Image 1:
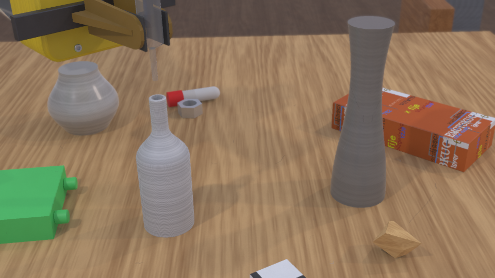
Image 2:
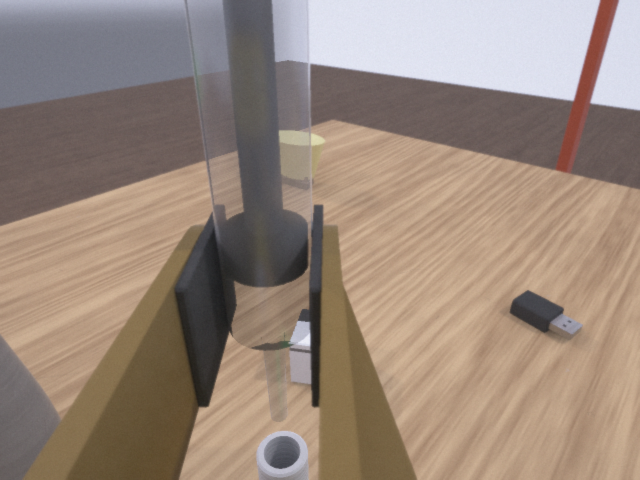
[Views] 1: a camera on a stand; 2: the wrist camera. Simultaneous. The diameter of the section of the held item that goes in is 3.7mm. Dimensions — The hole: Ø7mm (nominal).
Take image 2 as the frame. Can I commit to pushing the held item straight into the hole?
Yes. It's lined up and straight, so slide it straight in.
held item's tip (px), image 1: [155, 80]
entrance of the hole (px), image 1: [157, 97]
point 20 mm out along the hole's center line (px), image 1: [154, 64]
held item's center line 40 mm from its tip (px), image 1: [148, 10]
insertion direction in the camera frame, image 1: [0.02, 0.89, 0.46]
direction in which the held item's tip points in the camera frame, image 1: [0.02, 0.89, 0.46]
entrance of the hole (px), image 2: [282, 451]
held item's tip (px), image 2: [279, 415]
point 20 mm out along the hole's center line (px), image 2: [276, 377]
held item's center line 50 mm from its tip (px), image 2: [258, 146]
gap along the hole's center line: 10.7 mm
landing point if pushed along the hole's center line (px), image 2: [282, 452]
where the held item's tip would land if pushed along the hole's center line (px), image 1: [157, 97]
